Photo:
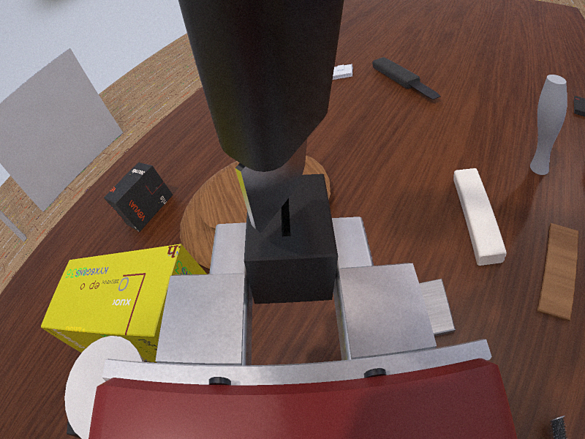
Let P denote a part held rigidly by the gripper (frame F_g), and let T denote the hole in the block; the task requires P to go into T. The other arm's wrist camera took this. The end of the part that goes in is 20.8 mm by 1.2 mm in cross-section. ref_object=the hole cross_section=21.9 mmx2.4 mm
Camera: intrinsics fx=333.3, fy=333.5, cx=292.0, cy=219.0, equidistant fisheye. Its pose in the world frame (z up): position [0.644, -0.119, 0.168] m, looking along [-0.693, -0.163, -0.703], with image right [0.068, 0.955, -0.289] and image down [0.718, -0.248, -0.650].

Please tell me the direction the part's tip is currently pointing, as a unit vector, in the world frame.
[-0.38, -0.25, -0.89]

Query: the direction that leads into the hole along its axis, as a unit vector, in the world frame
[-0.02, -0.26, -0.97]

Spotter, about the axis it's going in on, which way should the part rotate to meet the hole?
Counterclockwise

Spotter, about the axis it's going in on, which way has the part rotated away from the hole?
Clockwise

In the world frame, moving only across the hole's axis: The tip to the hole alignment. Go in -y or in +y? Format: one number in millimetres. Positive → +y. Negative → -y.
1.4

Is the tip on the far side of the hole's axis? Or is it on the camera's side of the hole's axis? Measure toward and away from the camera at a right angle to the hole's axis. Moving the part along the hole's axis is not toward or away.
camera's side

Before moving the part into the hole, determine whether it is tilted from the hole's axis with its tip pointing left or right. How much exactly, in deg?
0.6° left

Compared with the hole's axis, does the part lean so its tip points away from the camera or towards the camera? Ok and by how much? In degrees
21.7° away

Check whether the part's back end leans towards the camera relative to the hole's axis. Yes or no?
yes

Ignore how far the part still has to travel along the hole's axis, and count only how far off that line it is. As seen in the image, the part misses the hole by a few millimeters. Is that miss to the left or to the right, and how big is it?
To the left, 1.4 mm

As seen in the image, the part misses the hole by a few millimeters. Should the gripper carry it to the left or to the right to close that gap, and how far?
To the right, 1.4 mm

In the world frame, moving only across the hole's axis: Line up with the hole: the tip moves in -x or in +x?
-x
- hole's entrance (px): (285, 207)
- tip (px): (280, 206)
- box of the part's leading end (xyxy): [259, 182, 299, 233]
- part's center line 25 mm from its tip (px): (277, 157)
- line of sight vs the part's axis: 23.5°
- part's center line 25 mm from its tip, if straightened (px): (274, 126)
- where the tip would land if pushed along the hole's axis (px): (281, 220)
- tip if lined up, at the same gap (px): (284, 193)
